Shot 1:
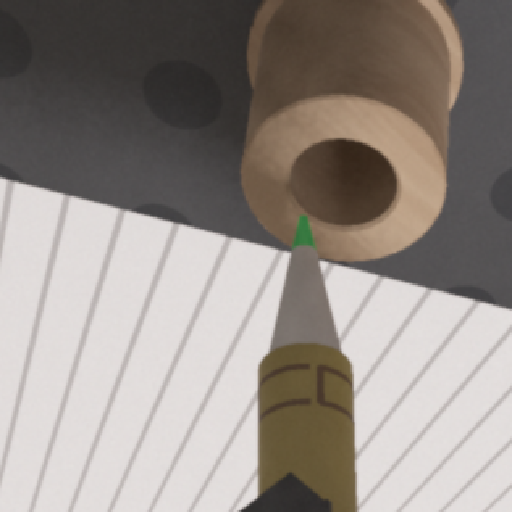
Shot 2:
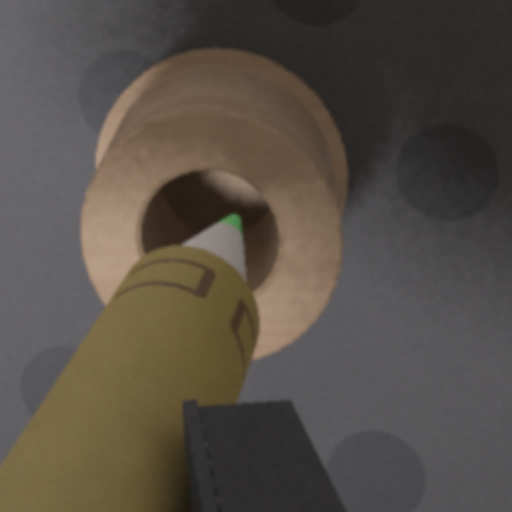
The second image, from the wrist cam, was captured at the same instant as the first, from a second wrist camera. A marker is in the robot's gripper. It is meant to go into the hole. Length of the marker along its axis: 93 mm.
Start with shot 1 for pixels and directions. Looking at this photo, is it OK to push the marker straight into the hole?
No. Swing the marker's tail end 6° left and 4° to the near side, pivoting on its leading end. Move the marker 5.6 mm right and 1.1 mm to the near side. Then slide it straight in.
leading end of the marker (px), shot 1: (303, 218)
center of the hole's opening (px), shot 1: (343, 187)
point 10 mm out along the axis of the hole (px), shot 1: (338, 233)
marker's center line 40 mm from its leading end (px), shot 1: (306, 442)
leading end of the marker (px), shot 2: (234, 220)
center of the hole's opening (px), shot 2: (209, 239)
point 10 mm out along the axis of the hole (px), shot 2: (204, 268)
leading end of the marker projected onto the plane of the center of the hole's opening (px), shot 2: (236, 203)
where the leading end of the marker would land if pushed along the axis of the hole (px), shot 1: (307, 188)

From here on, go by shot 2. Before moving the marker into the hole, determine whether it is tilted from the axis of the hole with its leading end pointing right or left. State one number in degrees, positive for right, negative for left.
+7

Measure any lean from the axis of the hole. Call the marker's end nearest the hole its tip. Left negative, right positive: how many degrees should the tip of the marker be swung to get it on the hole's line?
-7°
